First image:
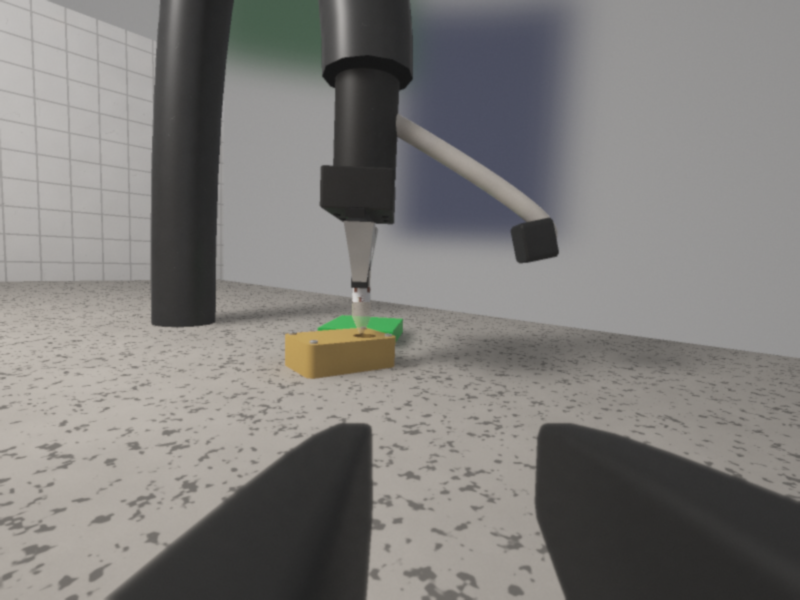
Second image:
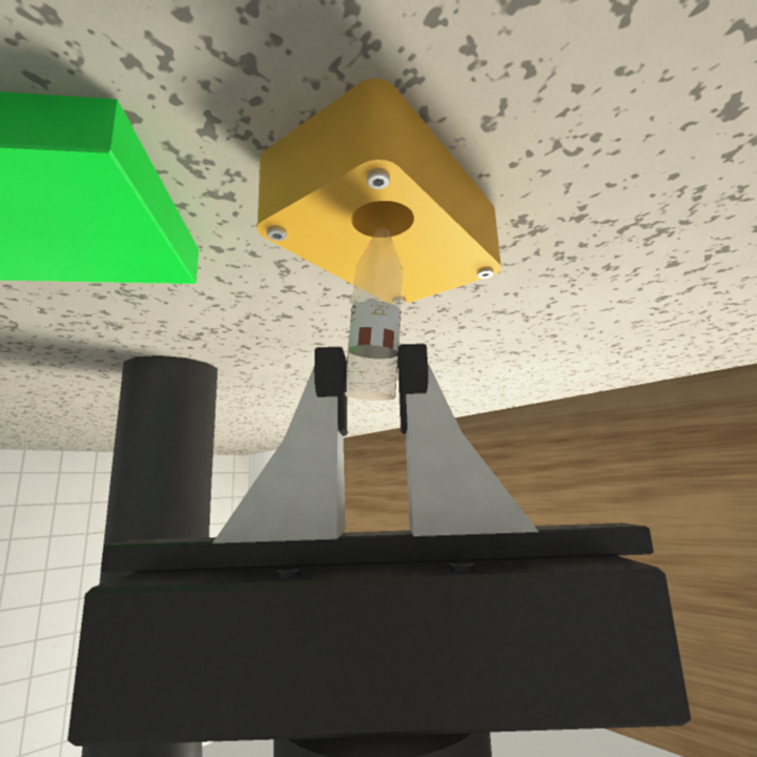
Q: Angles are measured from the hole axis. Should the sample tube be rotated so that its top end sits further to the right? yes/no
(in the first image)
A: yes
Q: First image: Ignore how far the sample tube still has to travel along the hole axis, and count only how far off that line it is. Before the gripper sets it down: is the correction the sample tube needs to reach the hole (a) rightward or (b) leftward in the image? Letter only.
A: a
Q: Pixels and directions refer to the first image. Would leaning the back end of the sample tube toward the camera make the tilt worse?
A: No
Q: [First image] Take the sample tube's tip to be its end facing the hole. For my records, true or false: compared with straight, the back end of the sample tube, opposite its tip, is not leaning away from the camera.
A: False
